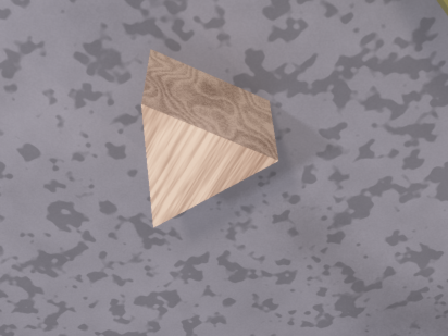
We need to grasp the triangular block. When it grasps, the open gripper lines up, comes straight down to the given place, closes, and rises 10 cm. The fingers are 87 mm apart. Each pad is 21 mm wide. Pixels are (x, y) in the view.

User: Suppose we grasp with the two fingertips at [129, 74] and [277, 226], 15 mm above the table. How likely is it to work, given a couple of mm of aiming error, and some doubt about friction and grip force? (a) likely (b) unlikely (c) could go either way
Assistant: c
